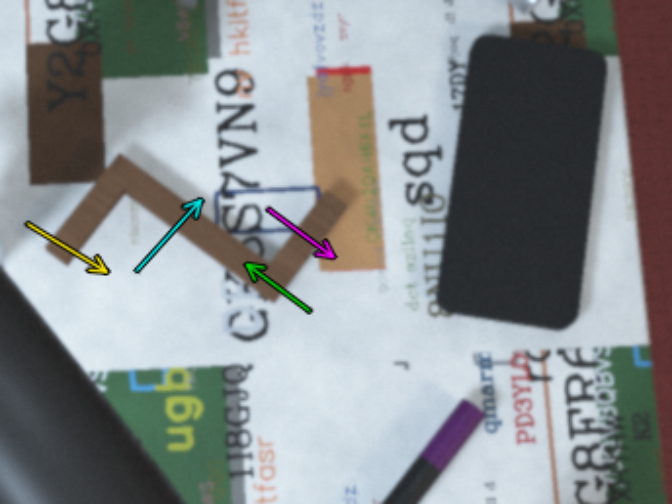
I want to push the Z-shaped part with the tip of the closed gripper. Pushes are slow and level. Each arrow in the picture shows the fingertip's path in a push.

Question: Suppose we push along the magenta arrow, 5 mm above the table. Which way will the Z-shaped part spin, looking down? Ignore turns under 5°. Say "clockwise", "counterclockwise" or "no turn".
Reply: clockwise
